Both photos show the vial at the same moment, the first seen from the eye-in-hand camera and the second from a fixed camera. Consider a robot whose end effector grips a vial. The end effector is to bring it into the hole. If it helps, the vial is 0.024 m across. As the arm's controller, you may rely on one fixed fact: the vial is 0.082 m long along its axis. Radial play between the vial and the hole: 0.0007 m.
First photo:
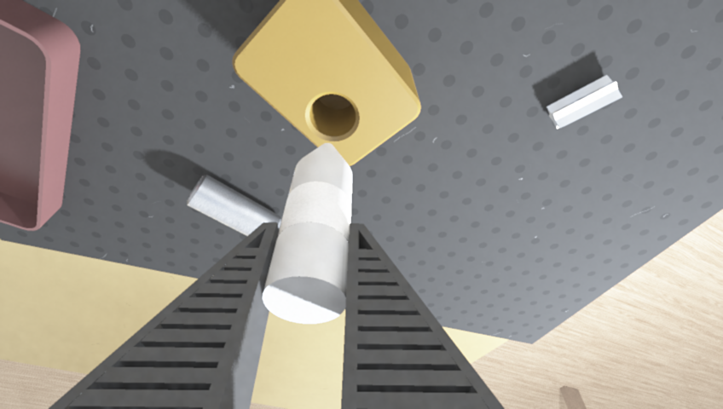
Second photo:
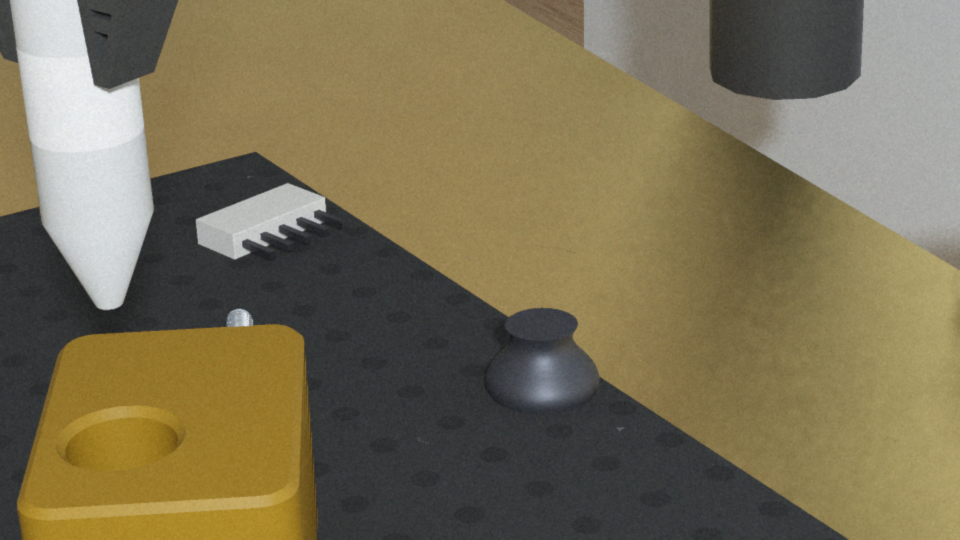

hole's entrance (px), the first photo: (332, 117)
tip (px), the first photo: (327, 148)
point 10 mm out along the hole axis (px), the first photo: (331, 126)
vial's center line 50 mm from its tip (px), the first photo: (316, 224)
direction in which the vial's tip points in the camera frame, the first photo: [0.01, -0.66, 0.75]
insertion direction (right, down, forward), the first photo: [0.00, -0.66, 0.75]
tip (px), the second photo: (109, 303)
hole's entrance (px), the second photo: (120, 437)
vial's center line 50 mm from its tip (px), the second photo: (81, 90)
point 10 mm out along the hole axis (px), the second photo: (116, 398)
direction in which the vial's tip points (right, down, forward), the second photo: [0.04, 0.90, 0.43]
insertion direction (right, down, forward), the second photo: [0.03, 0.90, 0.43]
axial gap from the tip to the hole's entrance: 33.4 mm
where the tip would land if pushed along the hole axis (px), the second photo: (125, 434)
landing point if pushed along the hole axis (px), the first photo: (332, 115)

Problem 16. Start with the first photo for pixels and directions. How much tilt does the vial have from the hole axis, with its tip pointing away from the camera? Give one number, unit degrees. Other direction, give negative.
0

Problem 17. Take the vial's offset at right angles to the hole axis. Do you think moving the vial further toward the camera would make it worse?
Yes

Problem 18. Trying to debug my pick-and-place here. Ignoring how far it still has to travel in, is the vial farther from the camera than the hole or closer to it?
Closer
